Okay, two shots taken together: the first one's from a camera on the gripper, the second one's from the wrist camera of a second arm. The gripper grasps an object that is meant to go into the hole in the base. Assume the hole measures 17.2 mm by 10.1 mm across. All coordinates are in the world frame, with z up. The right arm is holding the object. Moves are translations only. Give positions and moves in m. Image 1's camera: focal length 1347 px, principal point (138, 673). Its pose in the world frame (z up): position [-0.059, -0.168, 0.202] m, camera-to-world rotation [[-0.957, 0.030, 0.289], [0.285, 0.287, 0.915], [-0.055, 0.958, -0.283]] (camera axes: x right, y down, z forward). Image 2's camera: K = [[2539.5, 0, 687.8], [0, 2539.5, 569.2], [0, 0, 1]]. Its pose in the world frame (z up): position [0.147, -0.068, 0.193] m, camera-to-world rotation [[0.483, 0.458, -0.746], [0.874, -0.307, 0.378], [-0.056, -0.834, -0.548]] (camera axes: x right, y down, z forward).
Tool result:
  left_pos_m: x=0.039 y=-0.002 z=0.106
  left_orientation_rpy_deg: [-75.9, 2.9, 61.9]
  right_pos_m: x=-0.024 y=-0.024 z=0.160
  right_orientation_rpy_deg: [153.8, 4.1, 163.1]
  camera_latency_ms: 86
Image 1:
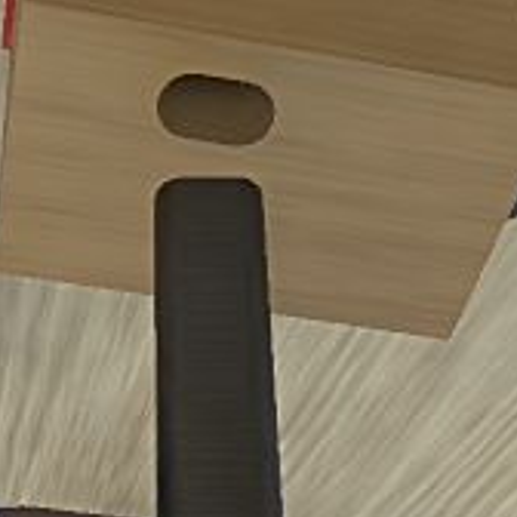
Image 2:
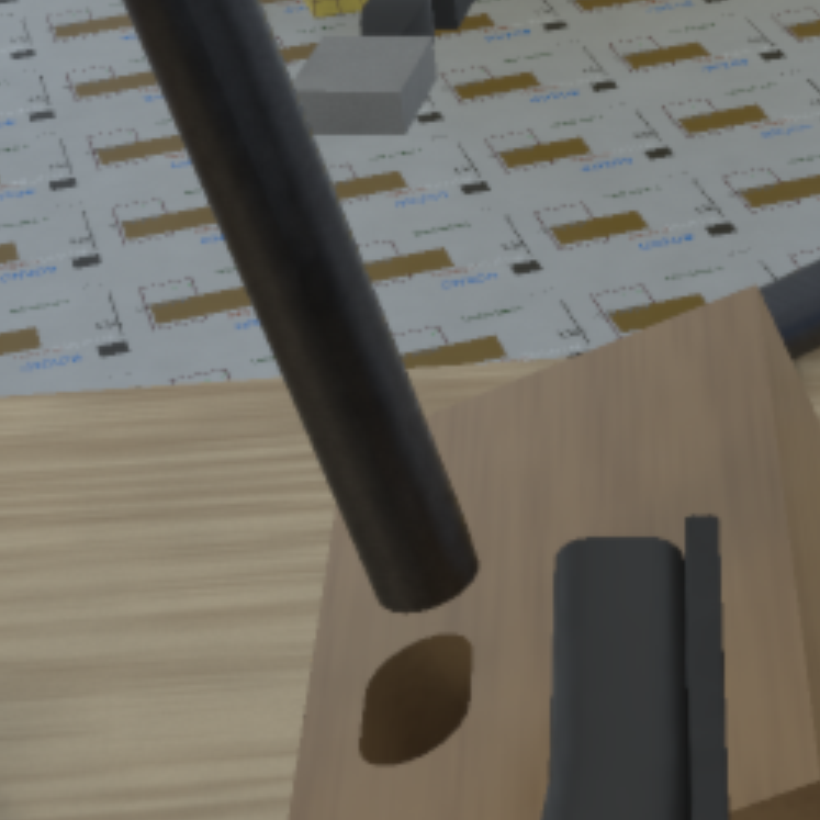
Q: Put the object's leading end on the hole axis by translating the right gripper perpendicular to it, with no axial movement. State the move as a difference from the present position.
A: x=-0.003 y=-0.005 z=-0.002
